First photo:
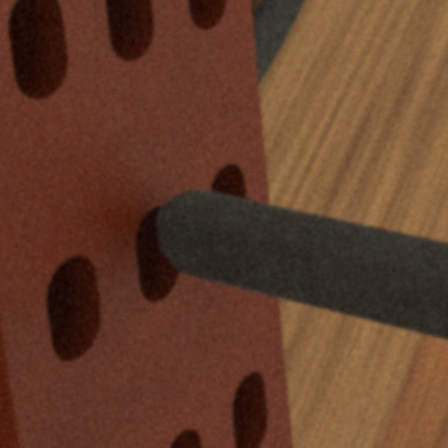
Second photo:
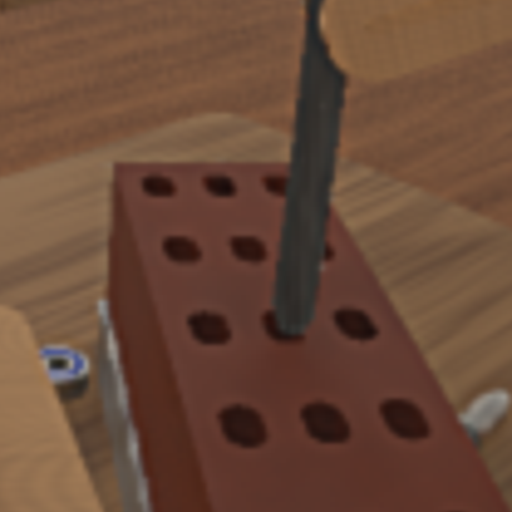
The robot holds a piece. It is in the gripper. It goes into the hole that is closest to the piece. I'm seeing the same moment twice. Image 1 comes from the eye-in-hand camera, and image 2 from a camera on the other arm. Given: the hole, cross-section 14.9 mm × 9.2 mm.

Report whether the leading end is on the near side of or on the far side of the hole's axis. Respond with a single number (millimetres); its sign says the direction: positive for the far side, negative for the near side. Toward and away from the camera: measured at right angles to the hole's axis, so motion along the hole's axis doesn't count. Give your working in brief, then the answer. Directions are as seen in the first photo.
The first photo: leading end at [168, 226], hole at [158, 253]
The second photo: leading end at [289, 327], hole at [283, 326]
Let g be the gap along the axis, d the offset away from the first photo's camera, and s the offset downward in the first photo
s ≈ -4.1 mm
In the first photo it looks 0.4 mm out along the axis: 0.79 g + 0.62 d + 0.01 s = 0.4
In the second photo it looks 1.5 mm across the axis (right is positive): -0.97 d + 0.24 s = 1.5
Solving: g = 2.6 mm, d = -2.6 mm
Final answer: -2.6
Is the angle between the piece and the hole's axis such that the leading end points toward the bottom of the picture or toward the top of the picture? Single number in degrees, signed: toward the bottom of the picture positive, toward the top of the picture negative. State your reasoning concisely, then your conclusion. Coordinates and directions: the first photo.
Leading end at [168, 226]
30 mm back along its center line: [338, 265]
If it were straight, that would be at [342, 253]
The difference has a component of 12.3 px toward the bottom of the picture
At about 7.43 px/mm, that's 12.3 / 7.43 = 1.7 mm
Its back end leans asin(1.7 / 30) = 3° that way, so its leading end points toward the top of the picture
Final answer: -3
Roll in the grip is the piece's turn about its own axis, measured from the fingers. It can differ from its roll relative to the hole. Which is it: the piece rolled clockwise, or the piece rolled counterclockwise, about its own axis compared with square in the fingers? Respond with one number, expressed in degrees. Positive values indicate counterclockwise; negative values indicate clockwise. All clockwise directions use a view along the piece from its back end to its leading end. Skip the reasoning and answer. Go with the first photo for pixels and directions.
4
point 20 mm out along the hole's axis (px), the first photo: [270, 272]
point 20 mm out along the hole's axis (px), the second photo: [293, 246]
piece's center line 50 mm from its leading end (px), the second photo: [318, 110]
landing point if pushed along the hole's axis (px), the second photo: [288, 337]
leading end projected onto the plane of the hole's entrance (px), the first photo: [154, 224]
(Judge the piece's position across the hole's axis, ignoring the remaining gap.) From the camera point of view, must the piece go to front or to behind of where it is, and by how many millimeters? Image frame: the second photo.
To behind, 4.6 mm
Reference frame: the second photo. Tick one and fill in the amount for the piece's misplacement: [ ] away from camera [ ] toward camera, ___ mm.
Toward camera, 4.6 mm
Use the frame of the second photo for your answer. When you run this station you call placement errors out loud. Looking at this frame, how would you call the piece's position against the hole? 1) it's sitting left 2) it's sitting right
2
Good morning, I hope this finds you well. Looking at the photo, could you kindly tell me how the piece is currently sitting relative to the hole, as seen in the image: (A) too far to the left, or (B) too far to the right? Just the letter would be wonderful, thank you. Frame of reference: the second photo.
B
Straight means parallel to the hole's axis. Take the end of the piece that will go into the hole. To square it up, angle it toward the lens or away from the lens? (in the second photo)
Away from the lens
